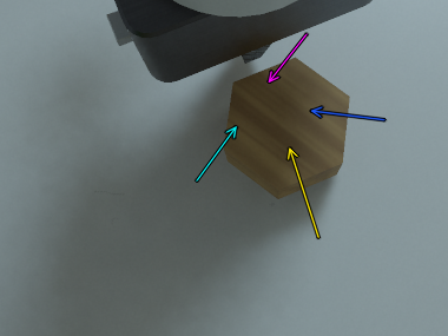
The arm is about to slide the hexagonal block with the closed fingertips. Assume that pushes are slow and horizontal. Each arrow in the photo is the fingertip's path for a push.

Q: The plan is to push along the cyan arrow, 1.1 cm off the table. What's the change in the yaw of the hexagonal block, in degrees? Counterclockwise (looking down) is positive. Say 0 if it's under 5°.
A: -18
